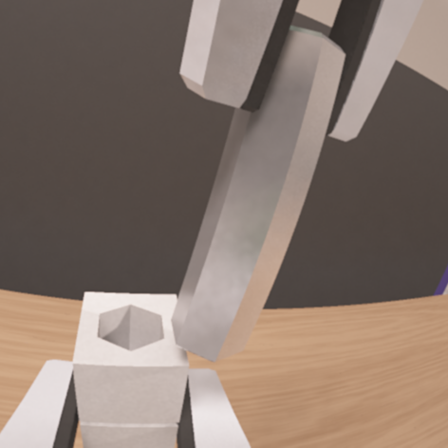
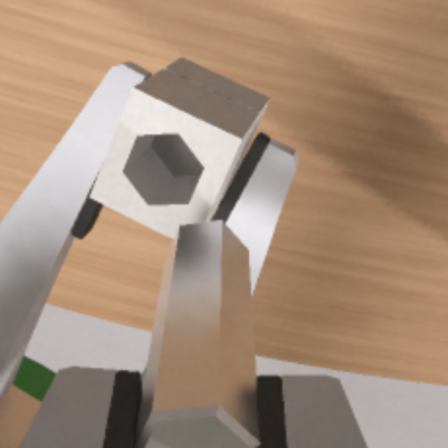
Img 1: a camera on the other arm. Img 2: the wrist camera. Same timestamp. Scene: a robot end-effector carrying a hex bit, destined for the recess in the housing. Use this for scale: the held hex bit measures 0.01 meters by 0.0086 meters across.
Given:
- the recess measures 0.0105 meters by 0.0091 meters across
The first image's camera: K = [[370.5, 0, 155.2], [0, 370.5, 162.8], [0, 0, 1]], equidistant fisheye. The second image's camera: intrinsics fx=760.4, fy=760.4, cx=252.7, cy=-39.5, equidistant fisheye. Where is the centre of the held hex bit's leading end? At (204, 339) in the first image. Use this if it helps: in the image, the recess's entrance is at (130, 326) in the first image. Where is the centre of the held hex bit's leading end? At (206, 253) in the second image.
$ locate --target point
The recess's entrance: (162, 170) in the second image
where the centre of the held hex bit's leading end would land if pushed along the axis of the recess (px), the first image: (201, 355)

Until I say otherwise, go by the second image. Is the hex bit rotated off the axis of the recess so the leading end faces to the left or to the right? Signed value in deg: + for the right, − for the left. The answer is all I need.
-11

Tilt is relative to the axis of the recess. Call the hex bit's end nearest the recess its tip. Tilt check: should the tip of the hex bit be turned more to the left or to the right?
right
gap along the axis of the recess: 2.9 mm
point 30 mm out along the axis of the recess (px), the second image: (64, 272)
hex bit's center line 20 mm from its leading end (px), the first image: (259, 190)

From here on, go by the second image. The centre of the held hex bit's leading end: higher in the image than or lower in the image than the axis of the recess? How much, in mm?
9.2 mm lower

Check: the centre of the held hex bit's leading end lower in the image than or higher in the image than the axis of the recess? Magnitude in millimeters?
9.2 mm lower

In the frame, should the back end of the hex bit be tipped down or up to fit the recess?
up
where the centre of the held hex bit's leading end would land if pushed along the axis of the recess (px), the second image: (212, 243)

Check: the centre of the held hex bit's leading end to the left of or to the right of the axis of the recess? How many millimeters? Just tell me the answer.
6.0 mm right

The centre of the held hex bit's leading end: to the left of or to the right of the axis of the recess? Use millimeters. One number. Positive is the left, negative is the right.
-6.0
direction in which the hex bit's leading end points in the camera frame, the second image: [-0.03, -0.07, 1.00]
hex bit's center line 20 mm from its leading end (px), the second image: (201, 341)
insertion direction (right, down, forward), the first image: [-0.06, 0.96, 0.26]

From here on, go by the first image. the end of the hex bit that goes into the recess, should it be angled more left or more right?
right
